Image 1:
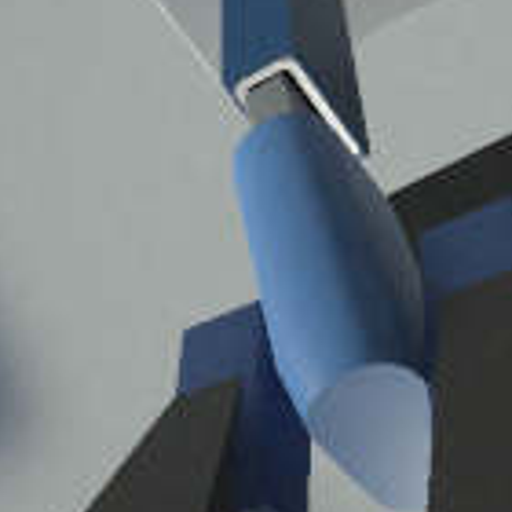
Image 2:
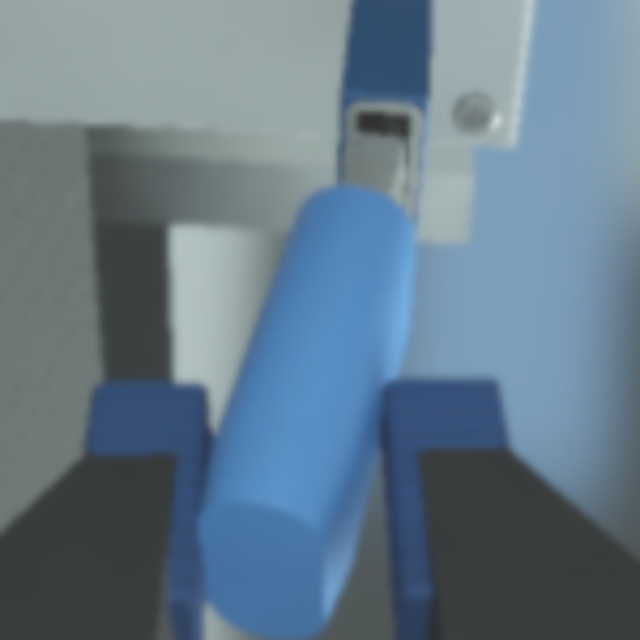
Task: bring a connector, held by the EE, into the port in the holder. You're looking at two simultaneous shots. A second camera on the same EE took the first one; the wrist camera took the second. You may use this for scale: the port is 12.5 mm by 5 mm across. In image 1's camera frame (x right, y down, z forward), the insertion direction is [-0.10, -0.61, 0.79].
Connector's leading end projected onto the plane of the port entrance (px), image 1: (293, 116)
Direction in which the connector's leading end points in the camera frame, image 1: [-0.21, -0.54, 0.82]
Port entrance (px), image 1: (298, 122)
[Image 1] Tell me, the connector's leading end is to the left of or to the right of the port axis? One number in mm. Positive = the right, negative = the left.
-0.4
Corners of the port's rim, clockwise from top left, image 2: (356, 109), (412, 113), (404, 221), (352, 218)
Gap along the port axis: 1.9 mm
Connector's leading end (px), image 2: (380, 187)
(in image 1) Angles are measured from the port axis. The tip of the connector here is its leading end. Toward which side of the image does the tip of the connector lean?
Left
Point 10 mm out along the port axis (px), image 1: (304, 182)
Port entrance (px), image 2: (381, 167)
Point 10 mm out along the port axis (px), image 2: (376, 234)
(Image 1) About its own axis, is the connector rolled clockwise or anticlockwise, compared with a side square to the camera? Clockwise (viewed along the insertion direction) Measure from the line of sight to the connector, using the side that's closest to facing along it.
Anticlockwise
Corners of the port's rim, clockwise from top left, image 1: (243, 89), (287, 66), (350, 153), (308, 174)
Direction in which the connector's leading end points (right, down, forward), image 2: [0.23, -0.66, 0.71]
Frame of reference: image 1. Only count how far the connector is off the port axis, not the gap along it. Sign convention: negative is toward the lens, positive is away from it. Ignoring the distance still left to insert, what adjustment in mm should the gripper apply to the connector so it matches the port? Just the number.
0.8
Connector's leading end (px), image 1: (294, 126)
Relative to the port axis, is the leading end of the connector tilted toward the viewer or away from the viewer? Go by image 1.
Away
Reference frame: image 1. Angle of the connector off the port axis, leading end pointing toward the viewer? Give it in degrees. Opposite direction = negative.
-4
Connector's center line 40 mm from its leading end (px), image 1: (384, 404)
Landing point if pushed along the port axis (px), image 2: (381, 175)
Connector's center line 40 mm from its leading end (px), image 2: (276, 531)
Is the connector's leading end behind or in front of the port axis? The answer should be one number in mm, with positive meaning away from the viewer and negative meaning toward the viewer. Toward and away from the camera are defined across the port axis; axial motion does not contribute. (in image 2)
0.9
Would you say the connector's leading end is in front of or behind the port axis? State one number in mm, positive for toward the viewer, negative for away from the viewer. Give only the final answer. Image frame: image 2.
-0.9
